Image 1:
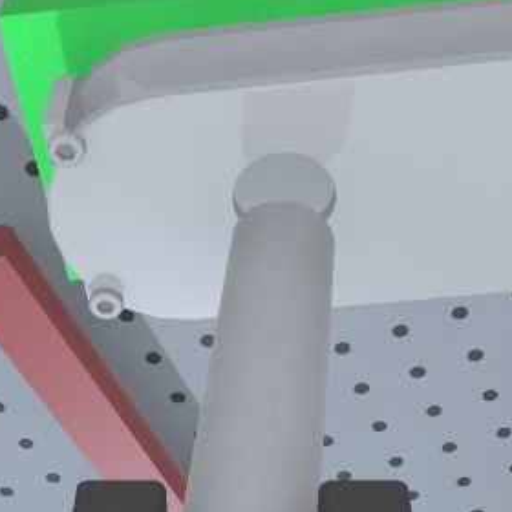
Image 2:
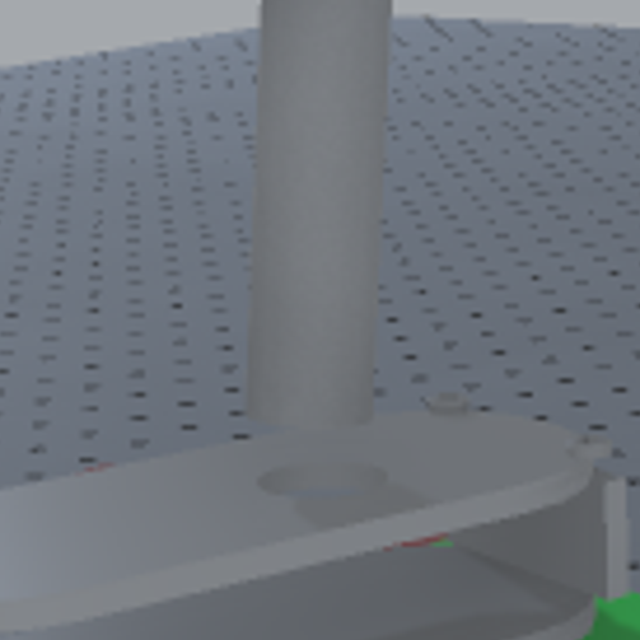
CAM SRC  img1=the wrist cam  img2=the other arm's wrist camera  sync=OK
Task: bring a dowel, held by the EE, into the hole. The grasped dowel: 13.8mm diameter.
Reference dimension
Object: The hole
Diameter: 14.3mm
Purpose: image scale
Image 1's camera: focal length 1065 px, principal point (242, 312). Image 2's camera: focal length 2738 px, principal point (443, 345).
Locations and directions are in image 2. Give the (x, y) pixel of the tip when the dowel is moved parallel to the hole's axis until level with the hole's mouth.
(311, 472)
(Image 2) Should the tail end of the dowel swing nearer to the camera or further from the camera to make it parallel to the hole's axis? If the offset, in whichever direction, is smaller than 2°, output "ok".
nearer
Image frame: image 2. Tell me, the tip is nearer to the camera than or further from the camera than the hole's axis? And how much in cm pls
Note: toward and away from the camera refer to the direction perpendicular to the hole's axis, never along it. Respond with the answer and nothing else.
0.3 cm further
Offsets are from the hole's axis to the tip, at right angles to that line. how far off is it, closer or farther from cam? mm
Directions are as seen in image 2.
farther, 3 mm
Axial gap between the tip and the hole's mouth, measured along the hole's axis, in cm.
0.6 cm
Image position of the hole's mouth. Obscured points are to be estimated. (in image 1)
(284, 197)
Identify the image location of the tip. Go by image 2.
(308, 415)
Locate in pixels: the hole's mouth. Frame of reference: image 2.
(322, 479)
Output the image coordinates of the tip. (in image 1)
(283, 243)
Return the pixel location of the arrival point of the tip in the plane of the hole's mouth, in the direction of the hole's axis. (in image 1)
(281, 217)
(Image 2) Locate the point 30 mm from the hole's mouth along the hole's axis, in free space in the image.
(310, 204)
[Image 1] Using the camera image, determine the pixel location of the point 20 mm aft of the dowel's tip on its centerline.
(271, 342)
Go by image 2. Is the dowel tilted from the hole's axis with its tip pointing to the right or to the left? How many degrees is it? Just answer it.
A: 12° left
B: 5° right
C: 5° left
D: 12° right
C
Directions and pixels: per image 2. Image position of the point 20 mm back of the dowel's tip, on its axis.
(316, 232)
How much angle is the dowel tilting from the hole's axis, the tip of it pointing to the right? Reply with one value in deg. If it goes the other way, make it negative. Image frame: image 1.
6
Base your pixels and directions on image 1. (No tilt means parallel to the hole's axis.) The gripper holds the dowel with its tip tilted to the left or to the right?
The tip is tilted to the right.
